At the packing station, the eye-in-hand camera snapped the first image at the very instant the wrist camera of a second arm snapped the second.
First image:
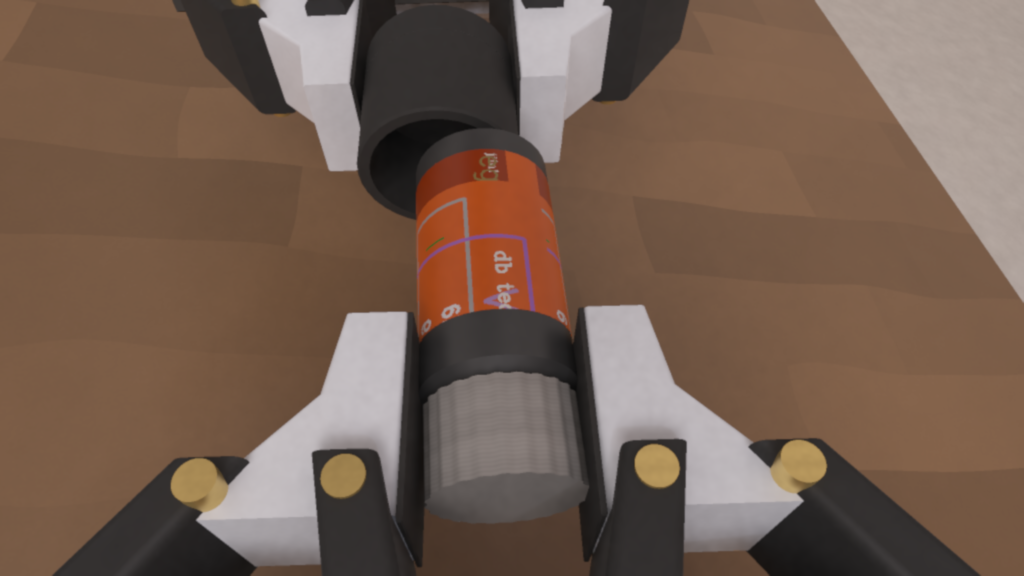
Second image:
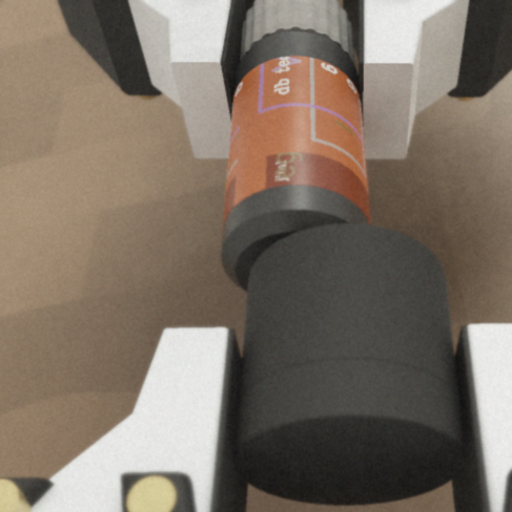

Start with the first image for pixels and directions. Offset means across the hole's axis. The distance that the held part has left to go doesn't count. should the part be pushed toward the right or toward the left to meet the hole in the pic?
toward the left
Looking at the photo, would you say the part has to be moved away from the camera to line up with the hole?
Yes
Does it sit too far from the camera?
No.
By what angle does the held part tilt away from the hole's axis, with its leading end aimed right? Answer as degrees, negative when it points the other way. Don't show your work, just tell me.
-2
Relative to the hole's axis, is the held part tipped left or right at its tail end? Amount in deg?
2° right
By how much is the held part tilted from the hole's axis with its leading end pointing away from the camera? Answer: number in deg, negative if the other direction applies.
-1
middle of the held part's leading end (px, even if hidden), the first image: [480, 167]
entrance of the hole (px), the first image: [439, 172]
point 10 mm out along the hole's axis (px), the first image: [439, 218]
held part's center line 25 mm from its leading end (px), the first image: [491, 296]
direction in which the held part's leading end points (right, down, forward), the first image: [-0.08, -0.83, 0.55]
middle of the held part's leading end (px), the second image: [297, 272]
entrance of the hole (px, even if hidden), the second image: [347, 286]
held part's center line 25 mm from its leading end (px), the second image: [297, 146]
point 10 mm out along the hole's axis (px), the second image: [346, 231]
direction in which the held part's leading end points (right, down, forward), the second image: [0.05, 0.81, -0.58]
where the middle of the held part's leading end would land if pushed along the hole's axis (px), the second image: [297, 279]
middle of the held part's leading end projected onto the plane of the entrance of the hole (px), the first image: [480, 162]
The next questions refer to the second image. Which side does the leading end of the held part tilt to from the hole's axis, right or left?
right
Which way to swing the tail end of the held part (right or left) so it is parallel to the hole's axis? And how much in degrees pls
2° right
